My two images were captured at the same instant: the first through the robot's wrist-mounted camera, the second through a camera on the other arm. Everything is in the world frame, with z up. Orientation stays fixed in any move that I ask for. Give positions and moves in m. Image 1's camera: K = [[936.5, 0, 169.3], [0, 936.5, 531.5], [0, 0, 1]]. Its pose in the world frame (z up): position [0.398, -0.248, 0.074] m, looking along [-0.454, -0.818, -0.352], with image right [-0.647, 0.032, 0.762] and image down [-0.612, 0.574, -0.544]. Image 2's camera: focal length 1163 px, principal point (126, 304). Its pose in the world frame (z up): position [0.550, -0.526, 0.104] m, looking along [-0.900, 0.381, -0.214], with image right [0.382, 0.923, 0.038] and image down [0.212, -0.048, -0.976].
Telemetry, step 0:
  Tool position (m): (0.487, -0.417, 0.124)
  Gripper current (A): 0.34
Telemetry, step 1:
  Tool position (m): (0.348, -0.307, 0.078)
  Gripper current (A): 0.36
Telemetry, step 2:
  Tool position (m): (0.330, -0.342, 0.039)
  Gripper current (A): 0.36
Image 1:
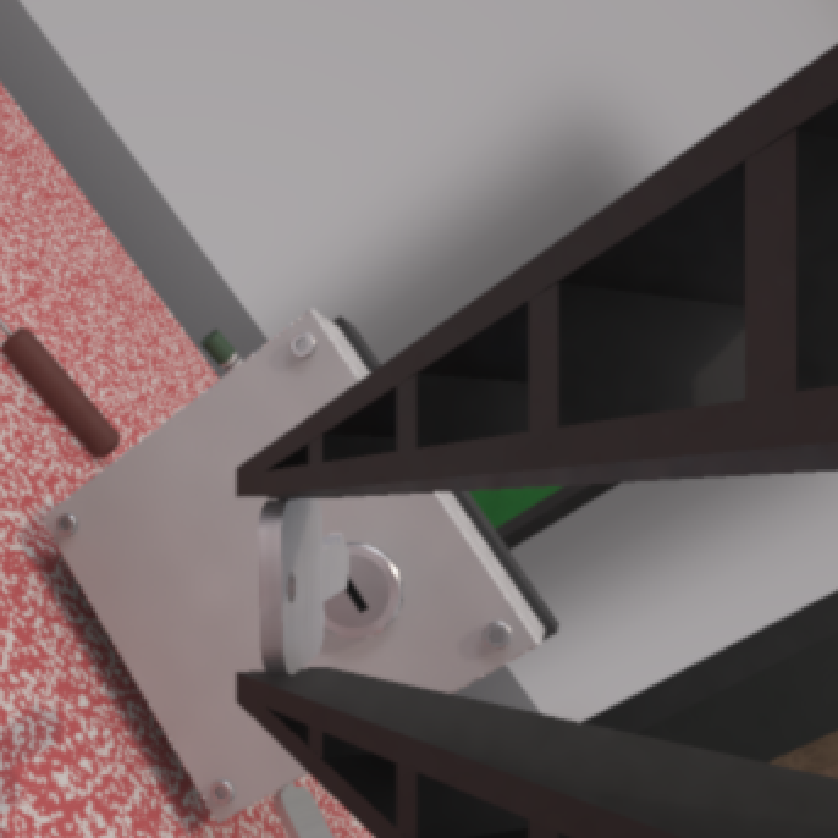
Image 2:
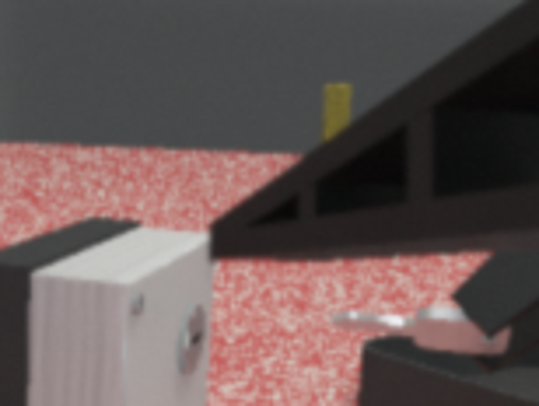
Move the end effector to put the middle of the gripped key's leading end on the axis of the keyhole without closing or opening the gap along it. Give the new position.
(0.327, -0.340, 0.029)
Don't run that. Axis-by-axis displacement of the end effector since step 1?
(-0.018, -0.035, -0.039)
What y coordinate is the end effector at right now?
-0.342
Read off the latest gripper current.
0.36 A
